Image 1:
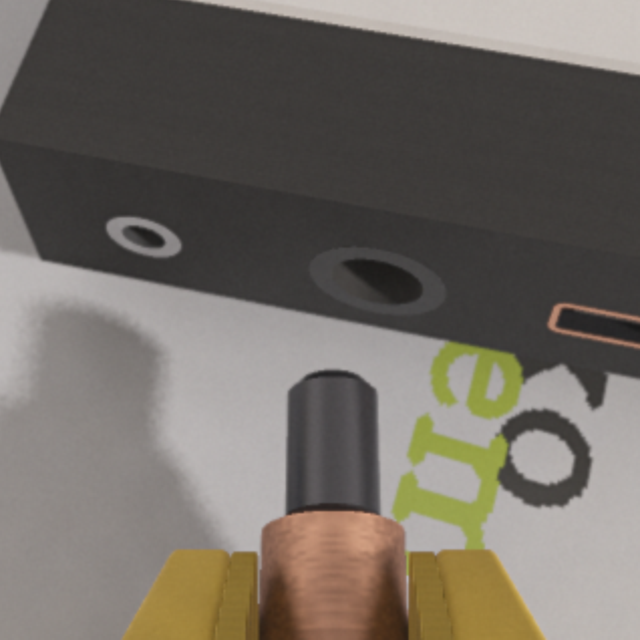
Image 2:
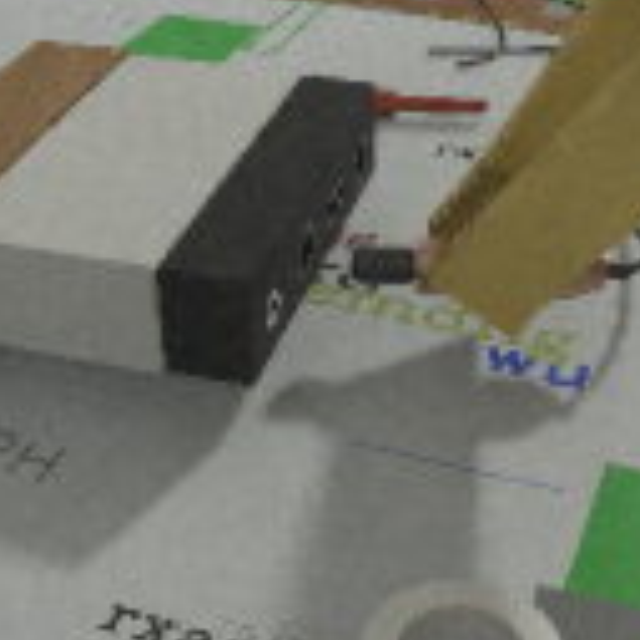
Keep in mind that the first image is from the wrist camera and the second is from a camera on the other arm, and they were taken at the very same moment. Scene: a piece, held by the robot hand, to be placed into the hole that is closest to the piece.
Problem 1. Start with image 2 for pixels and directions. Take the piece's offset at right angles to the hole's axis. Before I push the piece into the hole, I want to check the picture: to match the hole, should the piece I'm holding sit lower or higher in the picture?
higher

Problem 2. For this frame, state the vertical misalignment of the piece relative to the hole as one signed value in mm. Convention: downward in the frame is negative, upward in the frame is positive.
-1 mm

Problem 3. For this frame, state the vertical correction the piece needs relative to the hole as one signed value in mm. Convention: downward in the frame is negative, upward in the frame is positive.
+1 mm

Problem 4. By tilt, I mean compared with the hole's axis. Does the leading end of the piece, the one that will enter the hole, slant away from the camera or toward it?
toward

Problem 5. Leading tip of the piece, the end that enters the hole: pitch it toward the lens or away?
Away

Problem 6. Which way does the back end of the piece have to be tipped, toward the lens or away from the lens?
Toward the lens

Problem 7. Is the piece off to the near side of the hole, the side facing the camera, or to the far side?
near

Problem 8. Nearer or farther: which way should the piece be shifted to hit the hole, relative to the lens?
Farther

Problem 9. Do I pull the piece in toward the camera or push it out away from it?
Push it out away from the camera, 2 mm.

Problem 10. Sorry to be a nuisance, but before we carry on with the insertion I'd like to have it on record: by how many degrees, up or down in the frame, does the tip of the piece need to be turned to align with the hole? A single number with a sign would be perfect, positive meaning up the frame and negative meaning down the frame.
+7°

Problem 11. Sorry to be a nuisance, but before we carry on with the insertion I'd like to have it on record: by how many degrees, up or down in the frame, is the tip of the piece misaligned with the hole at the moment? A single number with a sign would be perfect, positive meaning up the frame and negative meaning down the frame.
-7°

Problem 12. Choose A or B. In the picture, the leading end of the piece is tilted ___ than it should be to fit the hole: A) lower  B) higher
A
